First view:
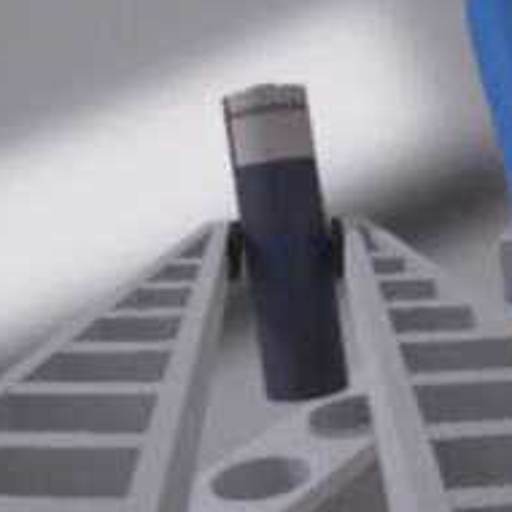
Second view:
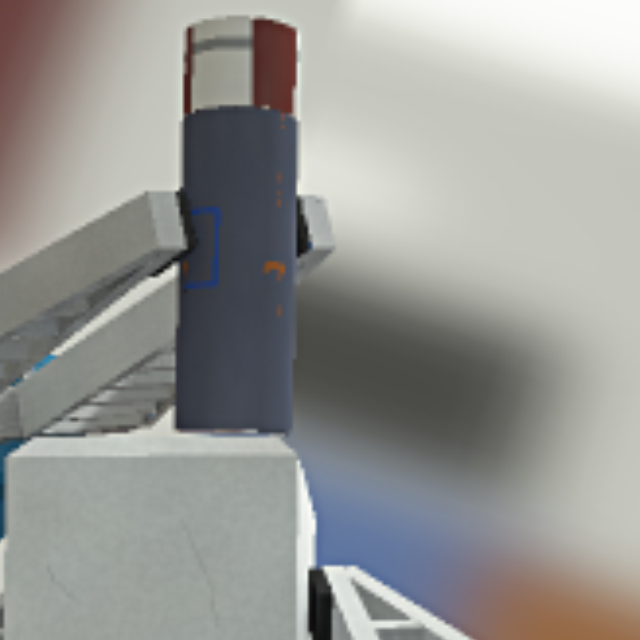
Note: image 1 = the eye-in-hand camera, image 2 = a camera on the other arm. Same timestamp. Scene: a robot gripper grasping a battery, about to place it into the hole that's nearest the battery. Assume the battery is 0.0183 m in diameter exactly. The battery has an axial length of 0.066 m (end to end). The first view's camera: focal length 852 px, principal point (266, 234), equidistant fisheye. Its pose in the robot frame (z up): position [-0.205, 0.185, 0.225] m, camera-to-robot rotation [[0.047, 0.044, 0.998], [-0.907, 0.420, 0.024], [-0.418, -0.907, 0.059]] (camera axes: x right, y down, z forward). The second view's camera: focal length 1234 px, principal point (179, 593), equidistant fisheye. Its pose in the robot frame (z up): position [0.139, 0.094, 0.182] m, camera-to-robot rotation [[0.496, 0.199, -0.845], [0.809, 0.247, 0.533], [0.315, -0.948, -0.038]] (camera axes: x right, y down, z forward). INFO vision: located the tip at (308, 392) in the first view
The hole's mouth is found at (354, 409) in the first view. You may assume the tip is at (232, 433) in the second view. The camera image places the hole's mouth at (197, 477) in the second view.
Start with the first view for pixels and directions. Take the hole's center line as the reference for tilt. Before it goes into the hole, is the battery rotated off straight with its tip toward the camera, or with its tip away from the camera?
It's rotated with its tip toward the camera.

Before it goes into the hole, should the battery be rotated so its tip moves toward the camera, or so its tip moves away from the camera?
It should be rotated so its tip moves away from the camera.

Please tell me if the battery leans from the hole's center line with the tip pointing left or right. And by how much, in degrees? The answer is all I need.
Left, 3°

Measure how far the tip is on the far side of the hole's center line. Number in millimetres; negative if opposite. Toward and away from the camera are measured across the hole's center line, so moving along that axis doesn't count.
-4.8

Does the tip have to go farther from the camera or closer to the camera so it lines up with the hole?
Farther
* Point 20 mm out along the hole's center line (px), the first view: (339, 325)
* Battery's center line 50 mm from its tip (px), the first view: (273, 161)
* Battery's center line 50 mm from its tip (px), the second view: (240, 120)
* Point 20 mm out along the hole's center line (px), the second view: (198, 344)
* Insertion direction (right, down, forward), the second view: [-0.01, 1.00, 0.00]
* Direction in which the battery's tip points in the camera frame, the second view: [-0.03, 0.99, 0.11]
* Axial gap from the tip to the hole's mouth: 7.8 mm
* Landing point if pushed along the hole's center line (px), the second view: (232, 484)
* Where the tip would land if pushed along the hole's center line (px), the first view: (314, 425)

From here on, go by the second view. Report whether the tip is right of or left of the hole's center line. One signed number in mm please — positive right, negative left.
5.3

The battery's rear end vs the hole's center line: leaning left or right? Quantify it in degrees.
Right, 1°
